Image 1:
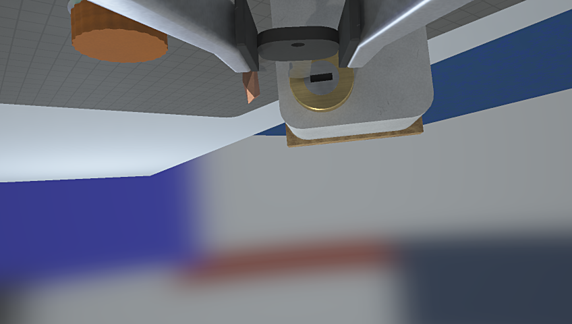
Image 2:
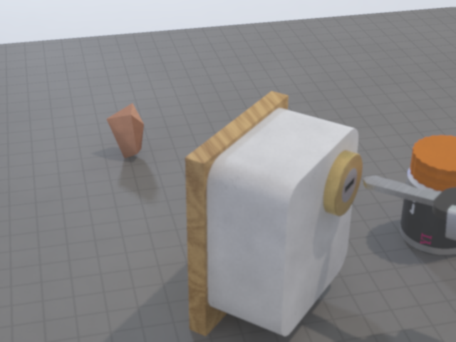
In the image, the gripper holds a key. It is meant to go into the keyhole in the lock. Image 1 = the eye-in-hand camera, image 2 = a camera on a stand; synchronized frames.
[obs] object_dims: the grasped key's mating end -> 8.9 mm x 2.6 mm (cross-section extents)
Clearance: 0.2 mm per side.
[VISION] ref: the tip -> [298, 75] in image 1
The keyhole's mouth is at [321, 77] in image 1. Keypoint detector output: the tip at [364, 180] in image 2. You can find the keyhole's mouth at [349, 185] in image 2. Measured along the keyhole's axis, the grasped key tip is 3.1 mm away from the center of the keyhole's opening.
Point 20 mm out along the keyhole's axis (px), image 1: [319, 62]
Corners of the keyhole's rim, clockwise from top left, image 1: [309, 75], [332, 72], [332, 79], [310, 82]
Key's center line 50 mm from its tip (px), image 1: [297, 40]
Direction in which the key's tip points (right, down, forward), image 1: [0.04, -0.02, 1.00]
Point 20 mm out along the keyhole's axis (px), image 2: [394, 199]
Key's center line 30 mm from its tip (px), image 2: [431, 197]
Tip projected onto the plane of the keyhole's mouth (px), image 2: [358, 178]
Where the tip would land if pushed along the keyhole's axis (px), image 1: [299, 77]
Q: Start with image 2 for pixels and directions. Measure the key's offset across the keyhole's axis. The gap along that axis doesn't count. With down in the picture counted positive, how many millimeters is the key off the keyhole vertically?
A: -4 mm
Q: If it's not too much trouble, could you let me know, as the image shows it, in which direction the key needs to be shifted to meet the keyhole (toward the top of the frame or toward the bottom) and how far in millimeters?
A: Toward the bottom of the frame, 4 mm
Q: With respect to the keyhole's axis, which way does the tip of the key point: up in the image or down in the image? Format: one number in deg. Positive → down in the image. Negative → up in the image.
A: 2
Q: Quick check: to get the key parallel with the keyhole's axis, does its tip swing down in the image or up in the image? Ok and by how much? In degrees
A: Up, 2°
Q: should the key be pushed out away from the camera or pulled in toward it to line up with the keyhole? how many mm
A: pulled in toward the camera, 8 mm
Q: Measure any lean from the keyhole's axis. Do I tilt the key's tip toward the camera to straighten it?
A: Yes.
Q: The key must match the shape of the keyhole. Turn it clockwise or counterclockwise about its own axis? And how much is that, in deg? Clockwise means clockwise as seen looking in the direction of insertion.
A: Counterclockwise, 4°
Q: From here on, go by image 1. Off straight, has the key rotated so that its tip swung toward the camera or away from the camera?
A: Away from the camera
